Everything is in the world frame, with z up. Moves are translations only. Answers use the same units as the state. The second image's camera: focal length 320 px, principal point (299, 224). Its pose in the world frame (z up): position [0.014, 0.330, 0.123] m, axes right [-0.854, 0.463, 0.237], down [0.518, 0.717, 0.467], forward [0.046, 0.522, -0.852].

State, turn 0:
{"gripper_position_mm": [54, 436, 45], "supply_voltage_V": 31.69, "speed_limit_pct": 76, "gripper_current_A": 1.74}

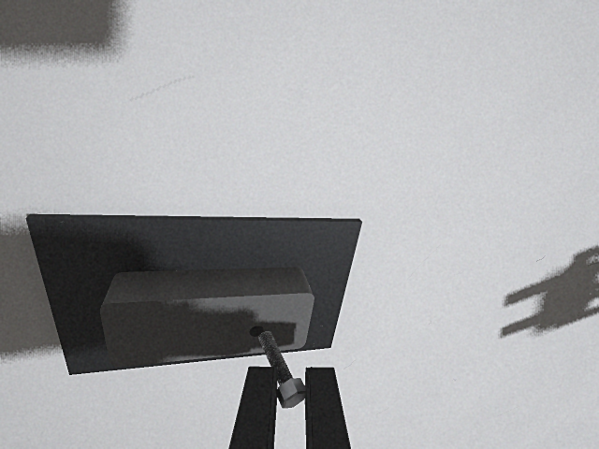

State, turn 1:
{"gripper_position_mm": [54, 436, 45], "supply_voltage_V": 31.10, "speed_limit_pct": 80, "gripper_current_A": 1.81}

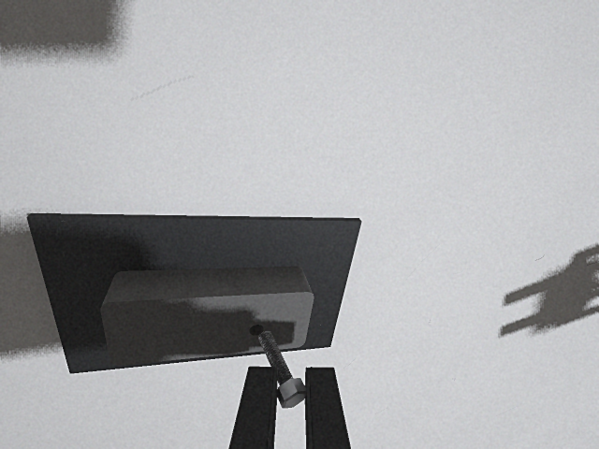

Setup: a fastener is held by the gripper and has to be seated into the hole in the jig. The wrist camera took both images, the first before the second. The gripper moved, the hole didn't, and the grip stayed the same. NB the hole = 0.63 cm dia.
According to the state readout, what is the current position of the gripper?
[54, 436, 45]
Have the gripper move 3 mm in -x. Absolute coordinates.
[51, 436, 45]
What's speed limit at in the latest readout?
80%
